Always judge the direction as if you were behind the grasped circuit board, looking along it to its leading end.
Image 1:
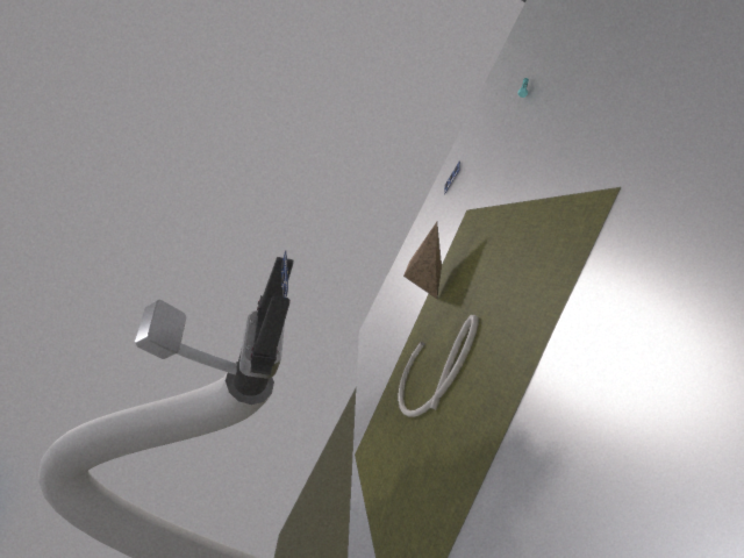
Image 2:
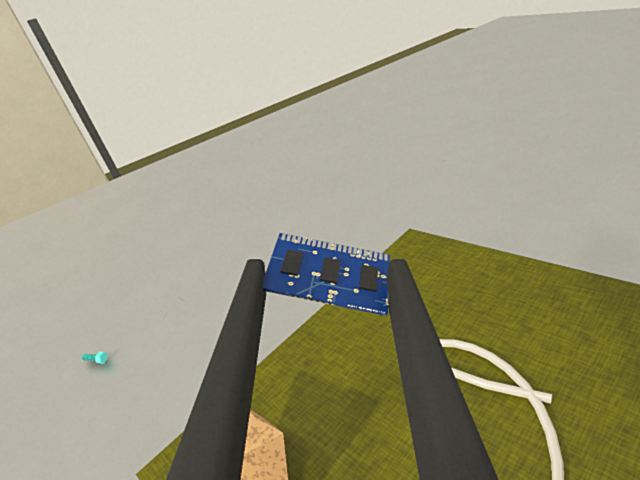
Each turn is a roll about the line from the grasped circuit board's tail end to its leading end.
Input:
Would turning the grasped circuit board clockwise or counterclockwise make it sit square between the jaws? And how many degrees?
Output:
counterclockwise, 8°
